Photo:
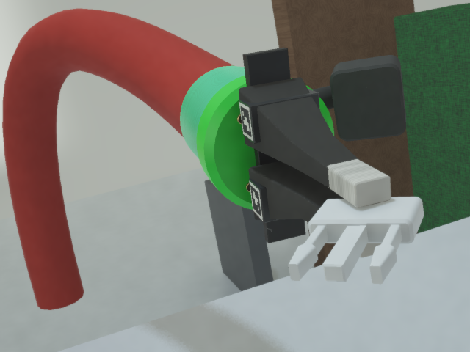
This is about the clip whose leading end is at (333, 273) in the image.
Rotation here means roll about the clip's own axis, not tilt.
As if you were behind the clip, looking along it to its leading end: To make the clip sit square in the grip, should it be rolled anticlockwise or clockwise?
anticlockwise
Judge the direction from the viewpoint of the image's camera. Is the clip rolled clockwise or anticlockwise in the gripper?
anticlockwise
